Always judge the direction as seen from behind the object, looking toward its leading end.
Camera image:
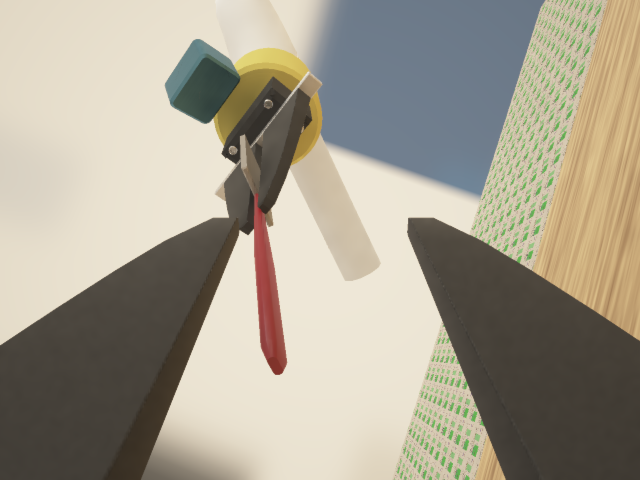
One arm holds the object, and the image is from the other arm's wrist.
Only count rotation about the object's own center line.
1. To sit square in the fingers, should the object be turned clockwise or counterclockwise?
Clockwise
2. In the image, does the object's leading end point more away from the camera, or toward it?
Toward
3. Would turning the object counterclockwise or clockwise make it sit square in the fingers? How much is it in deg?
32 degrees clockwise
